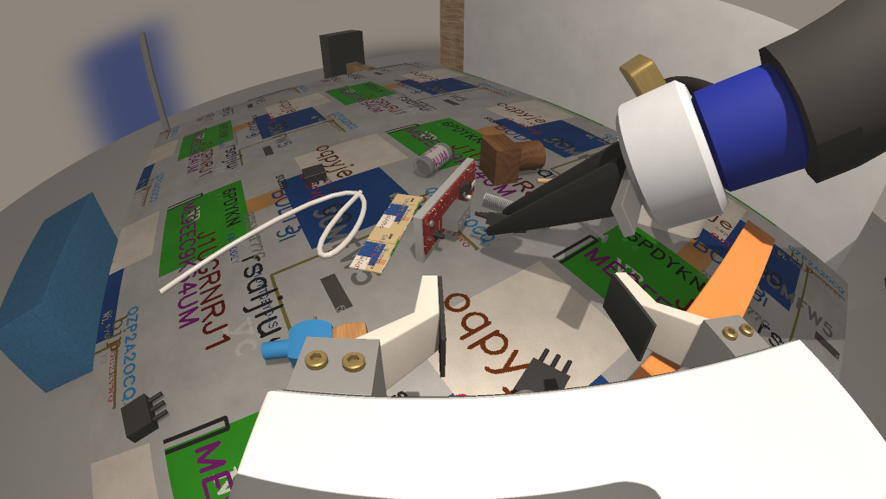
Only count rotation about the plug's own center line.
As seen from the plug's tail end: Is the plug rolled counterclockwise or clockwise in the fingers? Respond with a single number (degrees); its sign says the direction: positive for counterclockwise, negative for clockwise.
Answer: -32
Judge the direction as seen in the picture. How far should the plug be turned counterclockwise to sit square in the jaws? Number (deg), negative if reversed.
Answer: 32
